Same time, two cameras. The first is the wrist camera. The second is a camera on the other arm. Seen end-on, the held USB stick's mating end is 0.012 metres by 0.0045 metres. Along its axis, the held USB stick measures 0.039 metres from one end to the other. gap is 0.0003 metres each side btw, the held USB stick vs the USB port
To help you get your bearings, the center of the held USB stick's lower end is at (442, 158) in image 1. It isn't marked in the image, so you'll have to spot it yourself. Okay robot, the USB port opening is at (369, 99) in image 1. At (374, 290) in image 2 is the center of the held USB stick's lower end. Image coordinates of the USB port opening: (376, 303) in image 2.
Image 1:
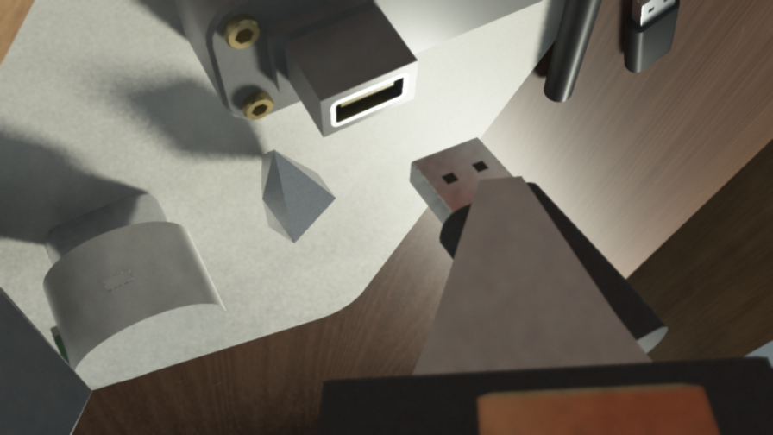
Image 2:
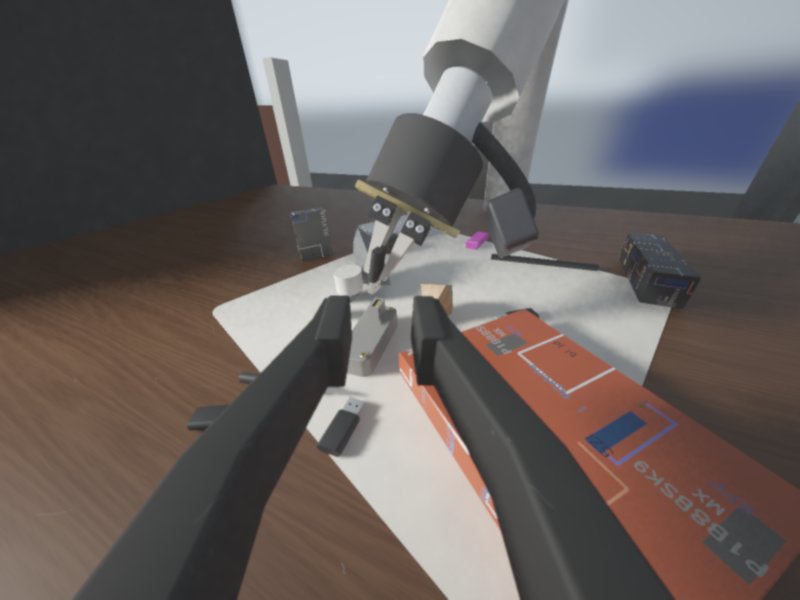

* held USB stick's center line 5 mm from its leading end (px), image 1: (460, 179)
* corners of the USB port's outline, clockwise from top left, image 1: (334, 105), (404, 75), (402, 95), (335, 123)
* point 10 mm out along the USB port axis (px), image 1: (400, 145)
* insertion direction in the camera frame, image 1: [-0.49, -0.78, 0.38]
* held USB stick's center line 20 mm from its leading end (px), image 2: (376, 270)
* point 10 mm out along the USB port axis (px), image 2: (375, 293)
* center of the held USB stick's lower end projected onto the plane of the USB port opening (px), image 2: (375, 305)
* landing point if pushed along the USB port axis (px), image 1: (392, 86)

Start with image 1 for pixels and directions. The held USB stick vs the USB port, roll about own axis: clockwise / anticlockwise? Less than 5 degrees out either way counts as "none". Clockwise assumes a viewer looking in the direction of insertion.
clockwise

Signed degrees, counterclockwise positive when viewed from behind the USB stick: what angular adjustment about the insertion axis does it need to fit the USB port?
+6

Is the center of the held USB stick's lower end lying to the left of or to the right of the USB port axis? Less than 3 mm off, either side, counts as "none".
right

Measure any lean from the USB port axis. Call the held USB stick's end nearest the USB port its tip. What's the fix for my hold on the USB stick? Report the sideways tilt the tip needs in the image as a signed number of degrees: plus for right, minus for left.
4°

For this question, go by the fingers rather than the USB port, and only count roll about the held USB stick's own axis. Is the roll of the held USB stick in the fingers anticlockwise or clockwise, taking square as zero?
clockwise

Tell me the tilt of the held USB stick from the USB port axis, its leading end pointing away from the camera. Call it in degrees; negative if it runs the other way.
10

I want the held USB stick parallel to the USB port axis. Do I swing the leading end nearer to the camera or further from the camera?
nearer
